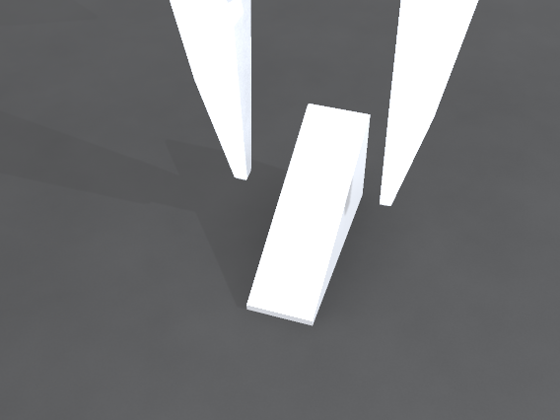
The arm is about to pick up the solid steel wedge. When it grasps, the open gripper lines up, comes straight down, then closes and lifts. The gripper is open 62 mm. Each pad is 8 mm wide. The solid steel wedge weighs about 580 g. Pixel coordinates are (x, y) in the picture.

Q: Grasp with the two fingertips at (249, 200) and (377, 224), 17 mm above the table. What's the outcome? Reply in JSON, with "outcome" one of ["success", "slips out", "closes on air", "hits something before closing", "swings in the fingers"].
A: {"outcome": "success"}
